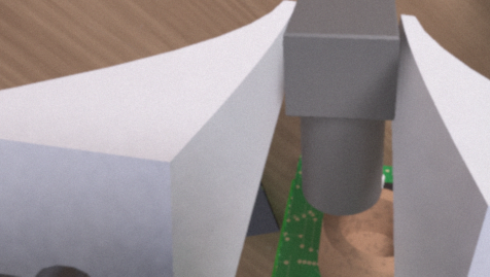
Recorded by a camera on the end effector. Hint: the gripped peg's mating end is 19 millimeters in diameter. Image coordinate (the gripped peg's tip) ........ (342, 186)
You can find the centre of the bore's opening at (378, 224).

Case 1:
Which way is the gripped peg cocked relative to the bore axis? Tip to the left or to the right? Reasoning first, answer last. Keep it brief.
Tip at (342, 186)
30 mm back along its center line: (343, 75)
If it were straight, that would be at (357, 75)
The difference has a component of 13.9 px to the left
At about 4.67 px/mm, that's 13.9 / 4.67 = 3.0 mm
Its rear end leans asin(3.0 / 30) = 6° that way, so its tip points to the right
Answer: Right

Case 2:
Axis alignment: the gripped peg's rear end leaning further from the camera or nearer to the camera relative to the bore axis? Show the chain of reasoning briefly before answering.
If it were straight, the gripped peg would be seen about 50° from end-on
It's seen about 48° from end-on
Its rear end leans 50 - 48 = 2° nearer to the camera, so its tip points further from the camera
Answer: Nearer

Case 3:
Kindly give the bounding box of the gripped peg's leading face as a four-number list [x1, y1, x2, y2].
[302, 160, 381, 215]

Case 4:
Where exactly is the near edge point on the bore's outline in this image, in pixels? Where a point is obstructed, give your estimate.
(374, 256)

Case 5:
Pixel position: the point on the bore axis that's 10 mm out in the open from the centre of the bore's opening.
(383, 192)

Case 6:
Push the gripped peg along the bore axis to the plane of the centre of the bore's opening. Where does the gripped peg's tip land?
(337, 217)
